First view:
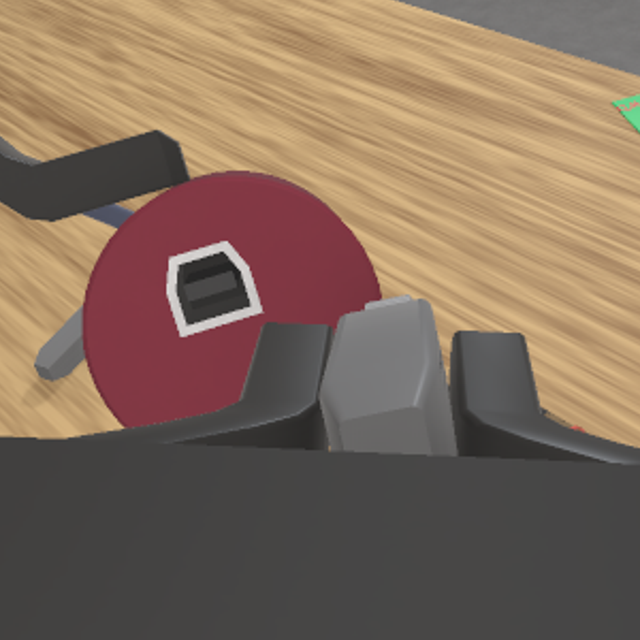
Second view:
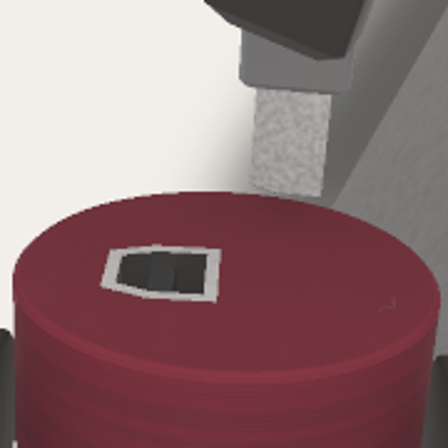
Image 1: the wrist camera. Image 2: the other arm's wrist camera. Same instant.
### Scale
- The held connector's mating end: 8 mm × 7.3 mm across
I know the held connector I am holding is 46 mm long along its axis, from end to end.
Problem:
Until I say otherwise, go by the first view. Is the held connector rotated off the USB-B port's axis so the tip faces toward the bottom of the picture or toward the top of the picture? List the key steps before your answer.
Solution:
Tip at (393, 325)
30 mm back along its center line: (390, 395)
If it were straight, that would be at (431, 381)
The difference has a component of 13.4 px toward the bottom of the picture
At about 9.94 px/mm, that's 13.4 / 9.94 = 1.3 mm
Its tail end leans asin(1.3 / 30) = 2° that way, so its tip points toward the top of the picture
Answer: Up
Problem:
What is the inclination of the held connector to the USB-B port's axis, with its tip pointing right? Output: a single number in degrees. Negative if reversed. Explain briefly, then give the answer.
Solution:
Tip at (393, 325)
30 mm back along its center line: (390, 395)
If it were straight, that would be at (431, 381)
The difference has a component of 40.9 px left
At about 10.04 px/mm, that's 40.9 / 10.04 = 4.1 mm
Its tail end leans asin(4.1 / 30) = 8° that way, so its tip points right
Answer: +8
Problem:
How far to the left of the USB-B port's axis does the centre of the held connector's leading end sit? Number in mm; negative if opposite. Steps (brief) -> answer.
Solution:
Tip at (393, 325), USB-B port at (210, 287)
Gap along the axis ≈ 1.8 mm
Pushed straight in, it lands at (391, 323)
Its miss has a component of 181.1 px right
Scale that way ≈ 7.89 px/mm
Offset = 181.1 / 7.89 = 23.0 mm
Answer: -23.0
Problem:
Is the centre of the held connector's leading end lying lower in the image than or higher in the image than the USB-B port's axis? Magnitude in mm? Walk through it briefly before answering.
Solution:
Tip at (393, 325), USB-B port at (210, 287)
Gap along the axis ≈ 1.8 mm
Pushed straight in, it lands at (391, 323)
Its miss has a component of 39.6 px toward the bottom of the picture
Scale that way ≈ 7.78 px/mm
Offset = 39.6 / 7.78 = 5.1 mm
Answer: Lower, 5.1 mm
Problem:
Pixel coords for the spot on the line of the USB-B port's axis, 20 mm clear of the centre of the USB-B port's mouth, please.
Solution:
(201, 314)
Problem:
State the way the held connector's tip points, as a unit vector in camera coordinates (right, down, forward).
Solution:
[0.02, -0.14, 0.99]
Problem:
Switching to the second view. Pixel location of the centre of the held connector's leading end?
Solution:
(286, 176)
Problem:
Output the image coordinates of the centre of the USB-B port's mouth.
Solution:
(162, 271)
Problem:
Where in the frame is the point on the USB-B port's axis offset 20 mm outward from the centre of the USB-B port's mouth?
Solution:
(169, 51)
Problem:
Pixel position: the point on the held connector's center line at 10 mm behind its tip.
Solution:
(294, 88)
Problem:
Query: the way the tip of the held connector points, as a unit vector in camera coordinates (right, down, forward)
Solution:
[-0.05, 0.85, 0.52]
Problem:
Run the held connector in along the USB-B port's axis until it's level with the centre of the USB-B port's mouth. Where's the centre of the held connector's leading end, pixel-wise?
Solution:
(285, 192)
